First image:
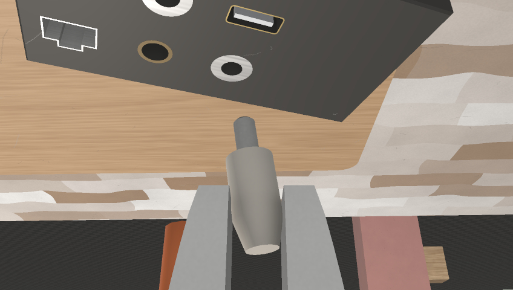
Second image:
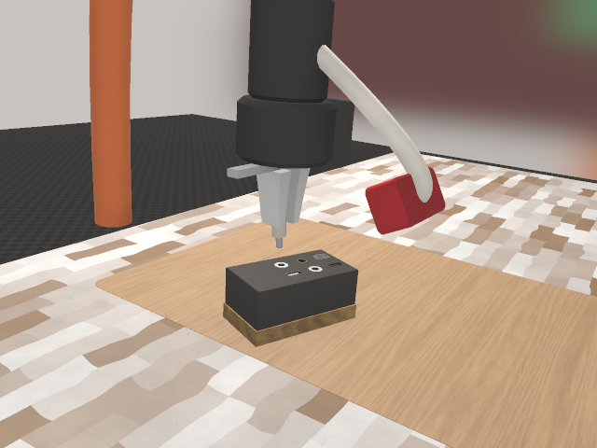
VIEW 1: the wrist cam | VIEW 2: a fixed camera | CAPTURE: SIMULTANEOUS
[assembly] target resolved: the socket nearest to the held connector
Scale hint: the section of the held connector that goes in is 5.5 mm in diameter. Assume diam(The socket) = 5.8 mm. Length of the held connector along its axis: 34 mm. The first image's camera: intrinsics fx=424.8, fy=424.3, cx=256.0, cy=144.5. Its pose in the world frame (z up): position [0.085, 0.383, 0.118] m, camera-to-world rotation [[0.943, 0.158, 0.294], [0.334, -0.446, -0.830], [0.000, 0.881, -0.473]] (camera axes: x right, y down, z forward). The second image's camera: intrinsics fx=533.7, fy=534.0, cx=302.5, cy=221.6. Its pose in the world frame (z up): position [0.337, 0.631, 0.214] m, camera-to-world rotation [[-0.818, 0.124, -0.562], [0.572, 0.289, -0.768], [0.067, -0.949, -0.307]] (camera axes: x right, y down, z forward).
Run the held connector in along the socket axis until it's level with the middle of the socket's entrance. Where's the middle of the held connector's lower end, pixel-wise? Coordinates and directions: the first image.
(244,69)

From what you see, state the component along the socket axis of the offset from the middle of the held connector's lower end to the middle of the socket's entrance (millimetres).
16.3 mm

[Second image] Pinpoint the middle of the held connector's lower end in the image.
(279,247)

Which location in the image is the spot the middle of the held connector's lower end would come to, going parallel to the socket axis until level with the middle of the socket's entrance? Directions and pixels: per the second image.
(278,265)

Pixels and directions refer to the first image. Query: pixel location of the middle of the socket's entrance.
(231,68)

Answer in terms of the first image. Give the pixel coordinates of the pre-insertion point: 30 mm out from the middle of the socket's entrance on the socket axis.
(228,168)

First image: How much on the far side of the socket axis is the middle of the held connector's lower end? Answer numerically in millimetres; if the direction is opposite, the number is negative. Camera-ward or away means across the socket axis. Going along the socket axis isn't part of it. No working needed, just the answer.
0.2

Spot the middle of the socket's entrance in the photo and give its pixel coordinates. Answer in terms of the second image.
(281,264)

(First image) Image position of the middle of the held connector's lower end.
(243,120)

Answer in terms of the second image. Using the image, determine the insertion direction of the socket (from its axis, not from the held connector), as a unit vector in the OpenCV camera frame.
[-0.07, 0.95, 0.31]

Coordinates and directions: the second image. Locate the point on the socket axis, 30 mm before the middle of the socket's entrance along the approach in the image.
(283,230)

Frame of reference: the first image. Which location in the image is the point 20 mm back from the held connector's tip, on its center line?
(254,192)

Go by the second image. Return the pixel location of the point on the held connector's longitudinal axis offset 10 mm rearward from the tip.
(279,236)

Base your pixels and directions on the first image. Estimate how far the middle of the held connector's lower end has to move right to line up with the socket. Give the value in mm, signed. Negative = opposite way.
-3.5

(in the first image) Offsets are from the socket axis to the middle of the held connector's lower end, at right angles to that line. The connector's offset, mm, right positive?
3.5 mm

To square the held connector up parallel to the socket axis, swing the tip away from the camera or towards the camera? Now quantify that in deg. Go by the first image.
Towards, 1 deg

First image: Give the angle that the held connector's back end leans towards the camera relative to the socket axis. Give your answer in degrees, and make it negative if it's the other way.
1

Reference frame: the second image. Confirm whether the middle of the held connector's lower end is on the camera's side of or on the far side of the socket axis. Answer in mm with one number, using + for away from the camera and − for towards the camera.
-2.6

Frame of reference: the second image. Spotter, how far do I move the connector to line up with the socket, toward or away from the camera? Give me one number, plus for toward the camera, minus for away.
-2.6 mm
